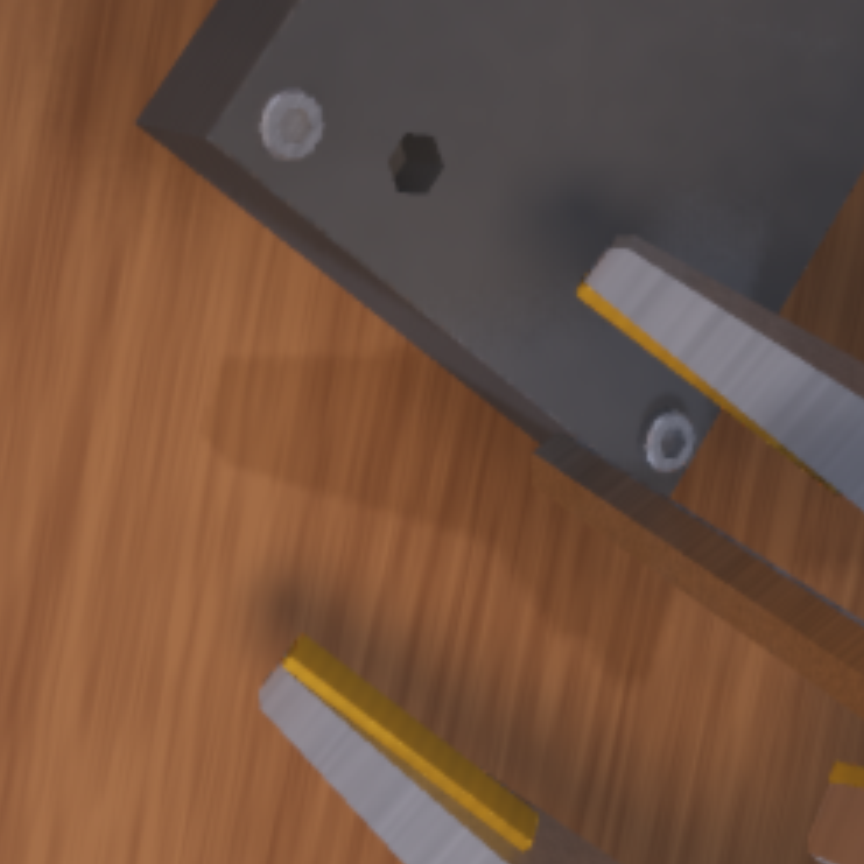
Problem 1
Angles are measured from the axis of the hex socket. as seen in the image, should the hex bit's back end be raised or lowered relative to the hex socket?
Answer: it should be raised.
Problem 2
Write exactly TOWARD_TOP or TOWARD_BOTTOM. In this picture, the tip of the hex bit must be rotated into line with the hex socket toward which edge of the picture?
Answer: TOWARD_BOTTOM
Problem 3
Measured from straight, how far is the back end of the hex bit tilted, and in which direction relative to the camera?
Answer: 7°, toward the camera
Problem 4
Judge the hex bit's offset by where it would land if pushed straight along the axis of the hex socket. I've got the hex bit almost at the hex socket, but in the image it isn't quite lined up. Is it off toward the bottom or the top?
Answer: bottom
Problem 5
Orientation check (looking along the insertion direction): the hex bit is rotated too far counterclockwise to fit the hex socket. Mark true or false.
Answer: False
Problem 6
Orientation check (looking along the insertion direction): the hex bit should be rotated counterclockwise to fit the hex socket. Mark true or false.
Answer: True
